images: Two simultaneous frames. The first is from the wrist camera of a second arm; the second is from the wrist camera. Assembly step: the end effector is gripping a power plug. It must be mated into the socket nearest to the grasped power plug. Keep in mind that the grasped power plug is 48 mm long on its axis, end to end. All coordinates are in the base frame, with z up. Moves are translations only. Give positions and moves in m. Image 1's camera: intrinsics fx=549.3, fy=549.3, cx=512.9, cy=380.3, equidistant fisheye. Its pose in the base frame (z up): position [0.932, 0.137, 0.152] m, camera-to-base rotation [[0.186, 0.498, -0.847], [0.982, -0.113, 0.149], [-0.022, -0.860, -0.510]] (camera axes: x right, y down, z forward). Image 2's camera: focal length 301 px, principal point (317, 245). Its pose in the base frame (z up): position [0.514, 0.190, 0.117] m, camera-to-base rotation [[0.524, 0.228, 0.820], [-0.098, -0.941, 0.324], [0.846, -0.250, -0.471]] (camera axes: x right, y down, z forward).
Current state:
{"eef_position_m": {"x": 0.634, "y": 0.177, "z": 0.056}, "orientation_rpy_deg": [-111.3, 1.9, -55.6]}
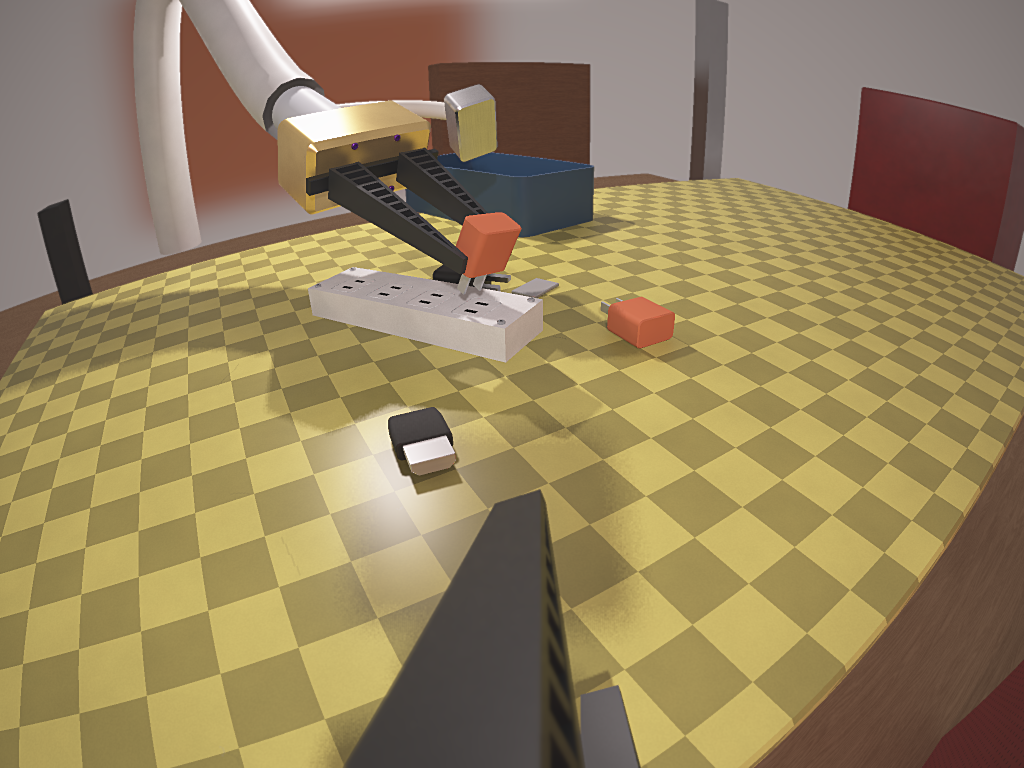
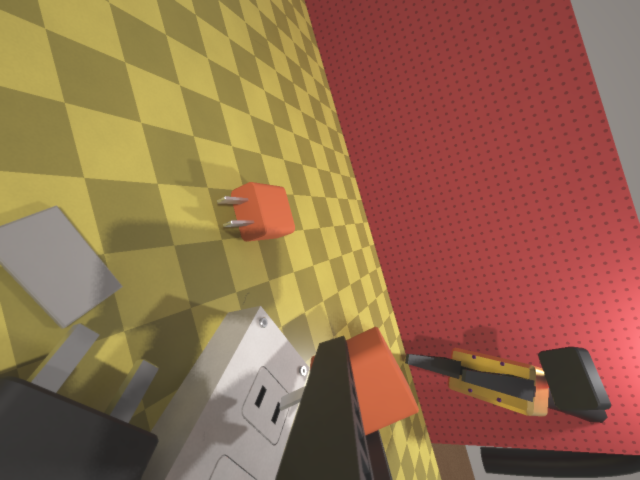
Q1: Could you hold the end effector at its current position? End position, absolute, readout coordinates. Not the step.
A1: {"x": 0.634, "y": 0.177, "z": 0.056}
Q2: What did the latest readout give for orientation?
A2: [-111.3, 1.9, -55.6]
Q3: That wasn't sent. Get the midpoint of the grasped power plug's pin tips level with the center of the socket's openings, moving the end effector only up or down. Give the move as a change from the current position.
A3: {"x": 0.000, "y": 0.000, "z": -0.011}
